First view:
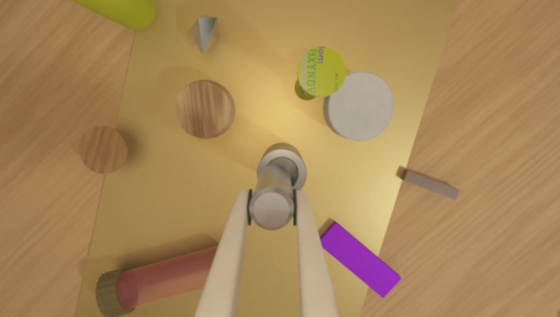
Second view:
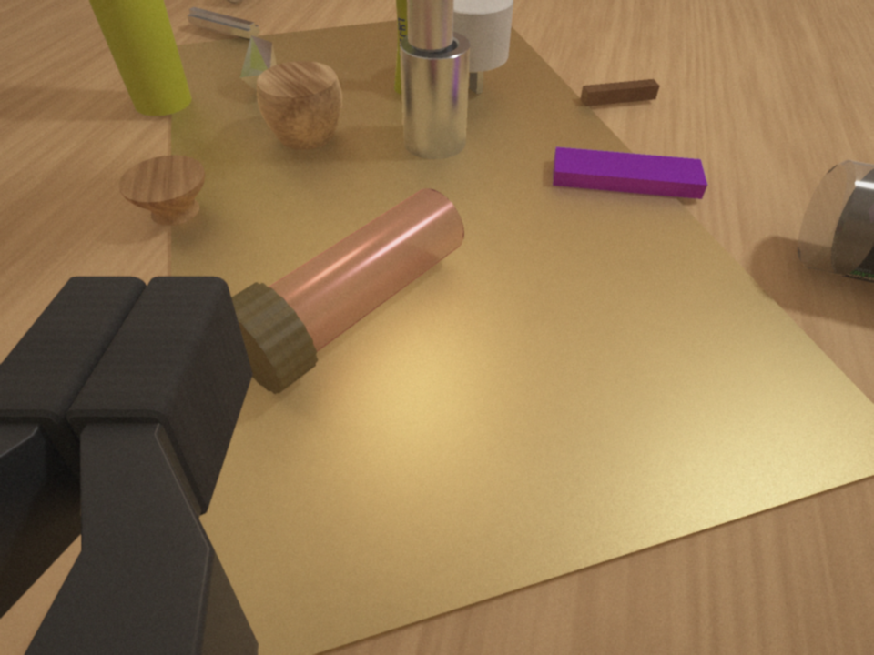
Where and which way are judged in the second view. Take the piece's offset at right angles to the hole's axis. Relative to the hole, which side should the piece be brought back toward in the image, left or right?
Right

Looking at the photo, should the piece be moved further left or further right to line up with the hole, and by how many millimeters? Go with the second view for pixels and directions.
Further right, 2.1 mm

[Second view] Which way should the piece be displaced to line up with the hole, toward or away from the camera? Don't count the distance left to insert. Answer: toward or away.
away
